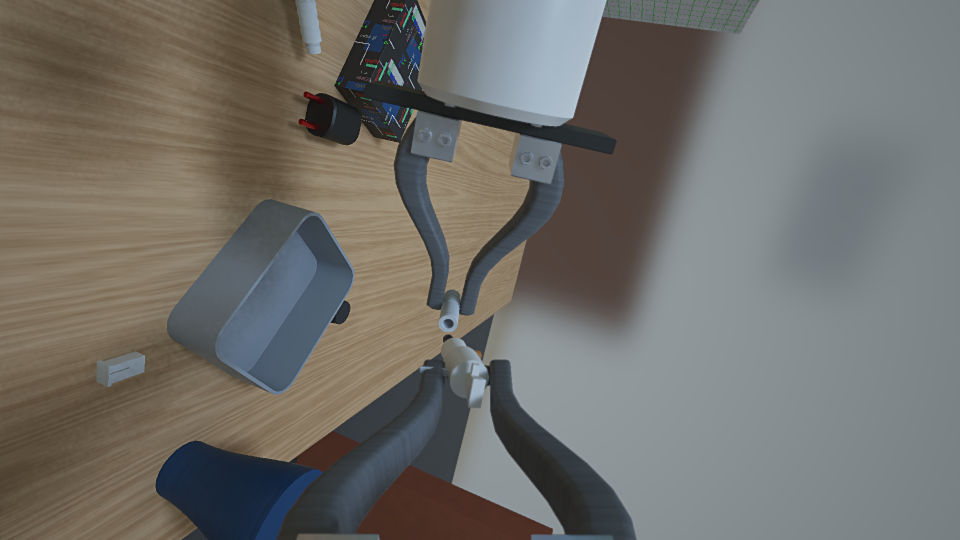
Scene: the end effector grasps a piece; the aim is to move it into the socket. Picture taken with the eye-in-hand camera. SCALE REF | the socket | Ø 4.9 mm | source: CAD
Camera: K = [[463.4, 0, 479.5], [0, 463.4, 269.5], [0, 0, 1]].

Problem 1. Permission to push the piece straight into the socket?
Not yet. Swing the piece's back end 12° left and 14° away from the camera, pivoting on its tip. Move the piece 1 mm left and 2 mm toward the camera. Then push it straight in.
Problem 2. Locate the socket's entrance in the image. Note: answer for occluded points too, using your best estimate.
(448,323)
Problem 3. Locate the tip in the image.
(447,339)
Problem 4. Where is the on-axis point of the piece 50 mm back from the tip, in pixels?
(473,386)
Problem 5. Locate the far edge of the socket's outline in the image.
(447,328)
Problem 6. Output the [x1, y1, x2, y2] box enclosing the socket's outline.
[442, 319, 453, 328]
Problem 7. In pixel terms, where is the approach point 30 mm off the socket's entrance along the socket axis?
(442,361)
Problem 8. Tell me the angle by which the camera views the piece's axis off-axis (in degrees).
21°
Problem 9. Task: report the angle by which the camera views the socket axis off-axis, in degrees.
29°
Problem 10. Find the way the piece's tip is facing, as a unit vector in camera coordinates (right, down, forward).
[-0.24, -0.17, 0.96]
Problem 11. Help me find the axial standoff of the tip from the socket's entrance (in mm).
10 mm
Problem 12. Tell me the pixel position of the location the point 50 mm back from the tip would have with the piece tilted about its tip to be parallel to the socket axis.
(436,416)
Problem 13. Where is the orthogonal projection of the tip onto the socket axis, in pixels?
(446,335)
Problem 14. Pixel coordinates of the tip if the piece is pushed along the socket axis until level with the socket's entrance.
(449,327)
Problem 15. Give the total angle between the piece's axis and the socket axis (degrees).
19°
